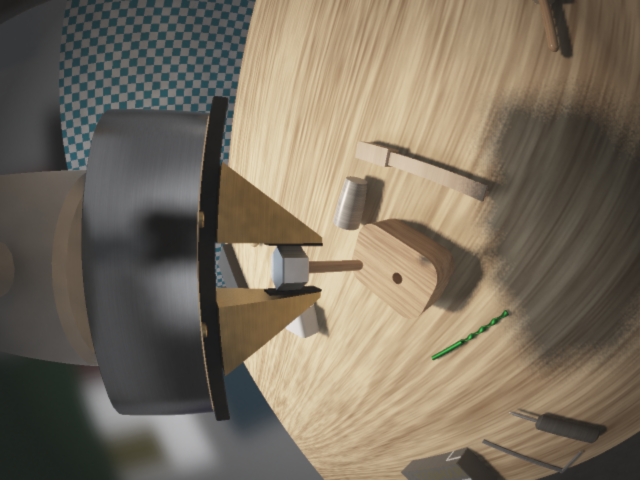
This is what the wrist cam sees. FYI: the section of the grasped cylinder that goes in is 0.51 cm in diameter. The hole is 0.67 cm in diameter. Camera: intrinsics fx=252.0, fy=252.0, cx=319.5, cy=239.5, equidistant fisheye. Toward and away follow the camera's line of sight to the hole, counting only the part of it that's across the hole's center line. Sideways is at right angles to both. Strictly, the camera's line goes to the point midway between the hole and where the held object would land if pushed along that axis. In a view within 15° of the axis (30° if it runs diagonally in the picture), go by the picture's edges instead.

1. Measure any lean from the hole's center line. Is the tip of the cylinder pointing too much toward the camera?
Yes

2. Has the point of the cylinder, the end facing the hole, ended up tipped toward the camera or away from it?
Toward the camera

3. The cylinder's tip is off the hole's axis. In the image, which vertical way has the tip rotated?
Down

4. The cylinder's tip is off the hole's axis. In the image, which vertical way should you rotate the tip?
Up
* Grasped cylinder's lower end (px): (362, 265)
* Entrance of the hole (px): (397, 278)
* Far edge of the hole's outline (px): (392, 280)
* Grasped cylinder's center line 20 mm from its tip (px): (324, 266)
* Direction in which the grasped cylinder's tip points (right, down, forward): [0.88, 0.01, 0.47]
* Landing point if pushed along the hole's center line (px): (391, 252)
